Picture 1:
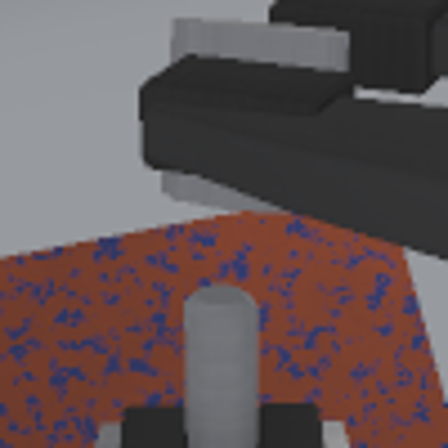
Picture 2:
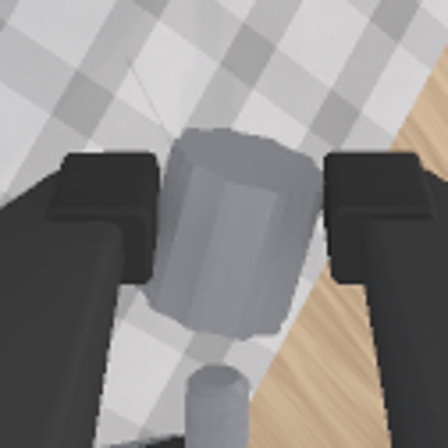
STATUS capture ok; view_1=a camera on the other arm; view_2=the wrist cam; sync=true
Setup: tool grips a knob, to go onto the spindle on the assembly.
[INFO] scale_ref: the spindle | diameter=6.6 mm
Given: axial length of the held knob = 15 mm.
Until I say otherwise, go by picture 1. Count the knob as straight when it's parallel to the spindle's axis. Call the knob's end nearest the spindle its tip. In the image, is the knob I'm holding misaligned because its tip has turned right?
No
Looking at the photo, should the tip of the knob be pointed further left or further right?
It should be pointed further right.
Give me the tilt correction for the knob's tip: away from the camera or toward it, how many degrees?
Away from the camera, 13°
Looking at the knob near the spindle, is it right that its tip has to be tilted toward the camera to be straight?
No
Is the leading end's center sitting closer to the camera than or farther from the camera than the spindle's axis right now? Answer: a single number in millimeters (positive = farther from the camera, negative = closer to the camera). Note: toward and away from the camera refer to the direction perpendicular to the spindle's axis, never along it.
-2.2
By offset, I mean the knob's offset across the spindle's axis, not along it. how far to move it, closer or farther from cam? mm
farther, 2.2 mm
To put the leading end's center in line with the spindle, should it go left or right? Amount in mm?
2.6 mm left
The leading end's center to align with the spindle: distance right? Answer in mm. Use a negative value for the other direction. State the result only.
-2.6
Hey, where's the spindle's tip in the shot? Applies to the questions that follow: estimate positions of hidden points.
[220, 294]
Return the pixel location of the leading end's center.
[247, 199]
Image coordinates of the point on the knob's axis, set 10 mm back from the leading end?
[256, 86]
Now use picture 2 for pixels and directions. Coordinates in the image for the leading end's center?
[211, 300]
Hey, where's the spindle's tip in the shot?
[218, 374]
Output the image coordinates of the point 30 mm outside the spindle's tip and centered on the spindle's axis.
[224, 98]
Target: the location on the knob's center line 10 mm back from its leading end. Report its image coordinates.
[237, 209]
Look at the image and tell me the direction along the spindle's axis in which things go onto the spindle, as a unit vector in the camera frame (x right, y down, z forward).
[-0.02, 0.92, 0.38]
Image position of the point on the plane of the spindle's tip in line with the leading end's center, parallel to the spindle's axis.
[209, 390]
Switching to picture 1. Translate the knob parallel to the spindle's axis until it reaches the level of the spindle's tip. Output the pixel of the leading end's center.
[248, 304]
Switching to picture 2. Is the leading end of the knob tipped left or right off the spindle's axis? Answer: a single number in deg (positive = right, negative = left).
-13
